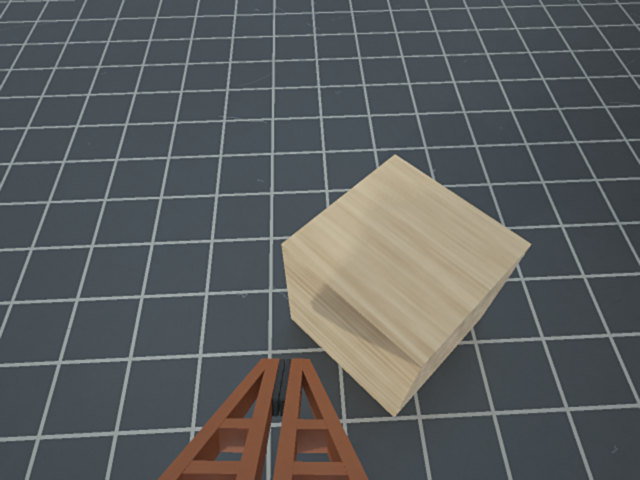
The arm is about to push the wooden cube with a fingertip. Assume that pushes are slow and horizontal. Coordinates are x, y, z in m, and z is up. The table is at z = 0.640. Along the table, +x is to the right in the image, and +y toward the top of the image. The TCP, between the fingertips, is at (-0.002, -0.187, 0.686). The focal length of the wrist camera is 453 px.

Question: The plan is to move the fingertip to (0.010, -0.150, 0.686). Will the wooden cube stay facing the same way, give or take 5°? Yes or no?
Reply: No

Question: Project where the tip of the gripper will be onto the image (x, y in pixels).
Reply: (329, 250)

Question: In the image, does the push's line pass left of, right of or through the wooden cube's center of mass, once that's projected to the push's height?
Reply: Left of it

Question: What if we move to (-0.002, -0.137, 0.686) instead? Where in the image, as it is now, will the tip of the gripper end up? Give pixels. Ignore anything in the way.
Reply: (292, 215)

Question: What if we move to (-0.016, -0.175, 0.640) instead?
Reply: (257, 374)
